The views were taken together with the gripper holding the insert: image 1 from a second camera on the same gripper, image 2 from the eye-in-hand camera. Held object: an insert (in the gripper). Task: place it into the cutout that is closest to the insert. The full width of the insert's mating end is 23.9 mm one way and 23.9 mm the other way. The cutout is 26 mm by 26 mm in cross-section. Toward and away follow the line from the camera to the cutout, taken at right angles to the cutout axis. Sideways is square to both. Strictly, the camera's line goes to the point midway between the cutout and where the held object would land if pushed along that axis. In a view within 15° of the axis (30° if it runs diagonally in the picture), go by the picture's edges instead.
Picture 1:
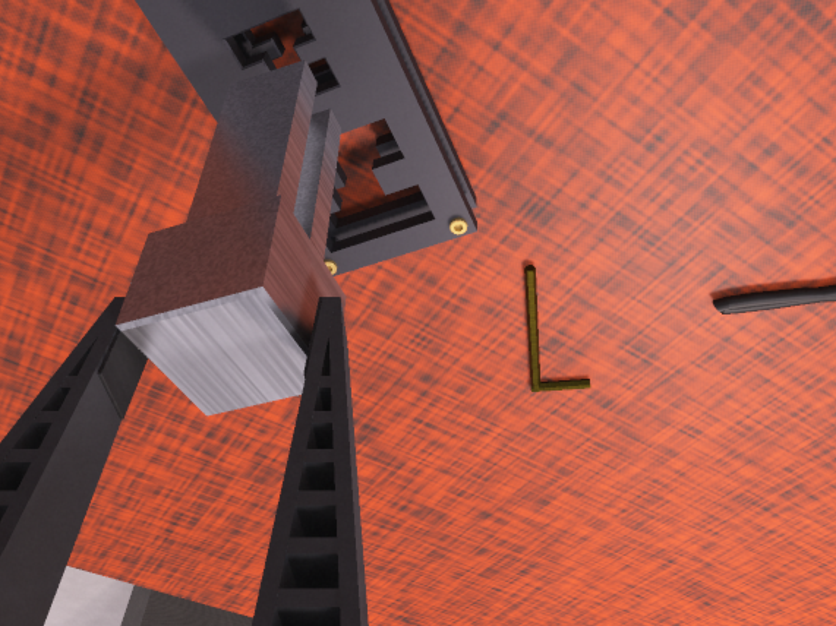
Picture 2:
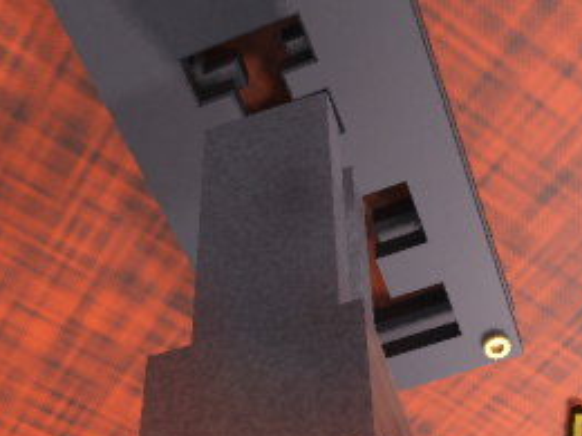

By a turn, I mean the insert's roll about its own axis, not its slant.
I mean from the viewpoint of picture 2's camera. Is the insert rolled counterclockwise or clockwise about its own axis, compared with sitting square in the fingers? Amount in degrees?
Counterclockwise, 18°
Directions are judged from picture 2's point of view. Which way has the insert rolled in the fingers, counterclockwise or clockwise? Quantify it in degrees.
Counterclockwise, 18°
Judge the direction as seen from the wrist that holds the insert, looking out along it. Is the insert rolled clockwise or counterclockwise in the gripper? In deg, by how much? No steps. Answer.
Counterclockwise, 18°
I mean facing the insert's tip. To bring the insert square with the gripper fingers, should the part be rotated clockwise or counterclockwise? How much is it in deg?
Counterclockwise, 18°
